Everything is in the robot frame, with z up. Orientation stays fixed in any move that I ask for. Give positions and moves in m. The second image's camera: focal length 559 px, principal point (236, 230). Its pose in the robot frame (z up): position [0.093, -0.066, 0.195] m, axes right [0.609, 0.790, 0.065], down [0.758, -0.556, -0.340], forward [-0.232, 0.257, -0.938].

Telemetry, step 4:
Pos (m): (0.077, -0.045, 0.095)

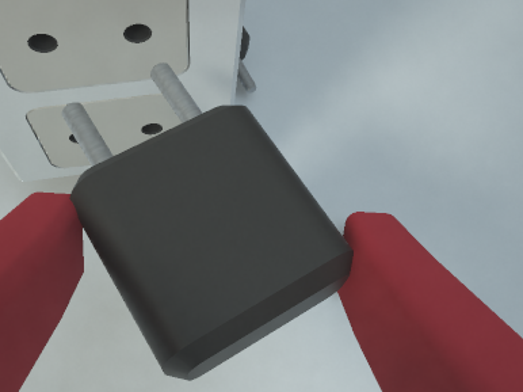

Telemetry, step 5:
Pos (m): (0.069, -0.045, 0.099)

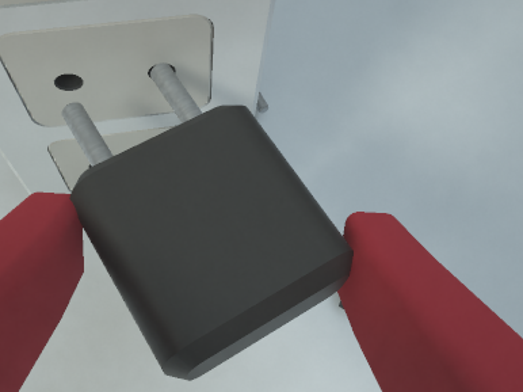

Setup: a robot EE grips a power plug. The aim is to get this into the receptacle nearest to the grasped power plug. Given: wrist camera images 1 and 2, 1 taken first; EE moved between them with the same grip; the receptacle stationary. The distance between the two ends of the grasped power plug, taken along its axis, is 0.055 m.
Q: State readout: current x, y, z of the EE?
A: (0.069, -0.045, 0.099)

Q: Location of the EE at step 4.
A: (0.077, -0.045, 0.095)

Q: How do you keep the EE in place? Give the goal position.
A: (0.069, -0.045, 0.099)

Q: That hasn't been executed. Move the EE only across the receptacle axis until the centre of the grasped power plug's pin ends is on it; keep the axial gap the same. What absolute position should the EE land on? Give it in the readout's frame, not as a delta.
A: (0.069, -0.045, 0.095)
